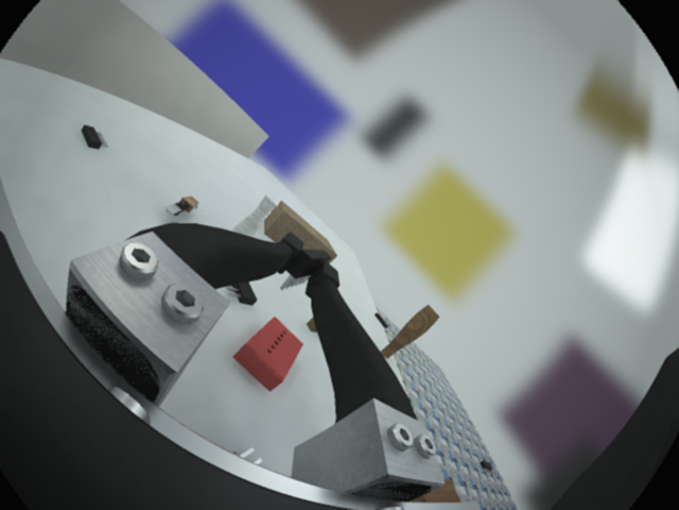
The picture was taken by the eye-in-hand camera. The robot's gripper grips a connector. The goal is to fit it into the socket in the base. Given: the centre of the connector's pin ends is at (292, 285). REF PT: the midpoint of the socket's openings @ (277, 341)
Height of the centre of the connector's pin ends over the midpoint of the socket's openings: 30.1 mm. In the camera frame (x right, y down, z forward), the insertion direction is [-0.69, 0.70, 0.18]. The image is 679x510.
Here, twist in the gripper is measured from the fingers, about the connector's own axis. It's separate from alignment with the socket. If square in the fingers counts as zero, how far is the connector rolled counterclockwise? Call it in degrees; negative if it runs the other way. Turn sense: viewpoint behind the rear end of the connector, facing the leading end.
-22
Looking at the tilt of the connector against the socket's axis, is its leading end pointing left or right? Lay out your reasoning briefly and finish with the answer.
Leading end at (292, 285)
20 mm back along its center line: (317, 255)
If it were straight, that would be at (319, 257)
The difference has a component of 3.2 px left
At about 2.05 px/mm, that's 3.2 / 2.05 = 1.6 mm
Its rear end leans asin(1.6 / 20) = 5° that way, so its leading end points right
Answer: Right
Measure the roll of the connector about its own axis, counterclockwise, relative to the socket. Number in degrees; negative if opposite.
-9
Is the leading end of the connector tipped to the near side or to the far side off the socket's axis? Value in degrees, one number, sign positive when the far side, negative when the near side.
+2
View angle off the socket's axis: 58°
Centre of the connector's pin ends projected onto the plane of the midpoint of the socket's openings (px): (258, 322)
